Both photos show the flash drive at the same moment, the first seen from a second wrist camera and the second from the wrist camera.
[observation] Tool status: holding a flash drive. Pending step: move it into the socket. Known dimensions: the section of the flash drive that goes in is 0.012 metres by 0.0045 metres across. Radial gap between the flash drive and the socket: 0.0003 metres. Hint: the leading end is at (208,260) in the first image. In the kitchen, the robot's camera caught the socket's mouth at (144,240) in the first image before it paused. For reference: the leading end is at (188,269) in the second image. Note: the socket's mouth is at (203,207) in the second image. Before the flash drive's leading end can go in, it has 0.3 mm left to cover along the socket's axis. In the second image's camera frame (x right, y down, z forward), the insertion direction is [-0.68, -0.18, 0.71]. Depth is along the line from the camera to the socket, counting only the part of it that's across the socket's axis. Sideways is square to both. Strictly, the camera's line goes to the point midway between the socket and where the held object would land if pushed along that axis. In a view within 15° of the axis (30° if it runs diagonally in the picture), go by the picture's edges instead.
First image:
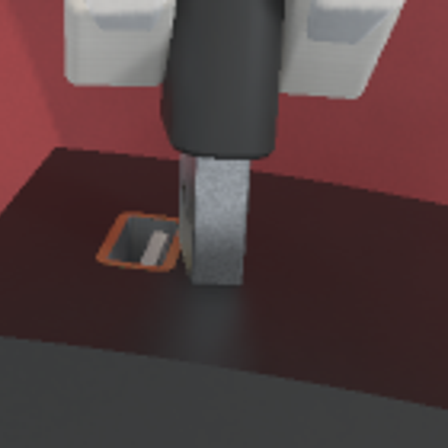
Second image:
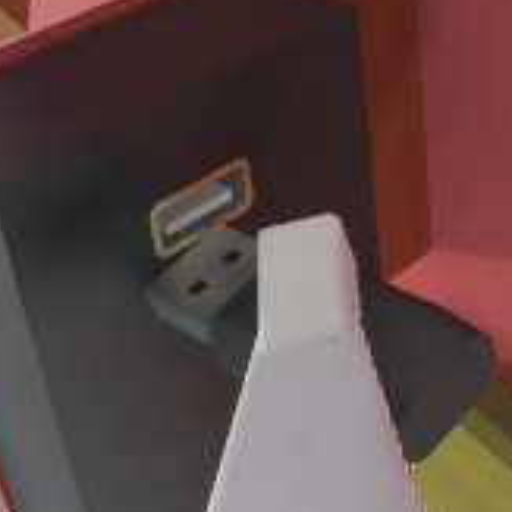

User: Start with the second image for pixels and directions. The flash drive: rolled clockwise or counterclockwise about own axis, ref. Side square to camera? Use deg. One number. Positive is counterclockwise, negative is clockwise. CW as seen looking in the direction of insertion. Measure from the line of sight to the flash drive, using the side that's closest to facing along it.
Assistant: -28
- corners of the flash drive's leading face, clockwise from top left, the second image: (143,288), (218,222), (231,250), (157,316)
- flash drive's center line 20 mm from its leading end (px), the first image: (219,48)
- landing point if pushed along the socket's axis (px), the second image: (186,268)
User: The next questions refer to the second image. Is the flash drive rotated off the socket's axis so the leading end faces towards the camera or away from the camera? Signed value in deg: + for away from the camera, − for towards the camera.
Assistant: 1
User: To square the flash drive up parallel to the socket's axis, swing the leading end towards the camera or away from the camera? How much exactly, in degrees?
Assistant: towards, 1°
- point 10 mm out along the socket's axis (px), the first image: (151,140)
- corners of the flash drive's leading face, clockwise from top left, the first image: (177,236), (224,238), (241,287), (190,285)
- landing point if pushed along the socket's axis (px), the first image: (208,263)
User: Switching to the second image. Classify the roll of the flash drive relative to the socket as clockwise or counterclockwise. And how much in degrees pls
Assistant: counterclockwise, 13°
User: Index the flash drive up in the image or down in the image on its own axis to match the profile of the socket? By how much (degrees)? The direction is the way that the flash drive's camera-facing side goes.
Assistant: up, 13°
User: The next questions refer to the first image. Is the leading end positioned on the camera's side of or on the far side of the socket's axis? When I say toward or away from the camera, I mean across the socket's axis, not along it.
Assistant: camera's side
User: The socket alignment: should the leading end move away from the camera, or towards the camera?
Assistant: away
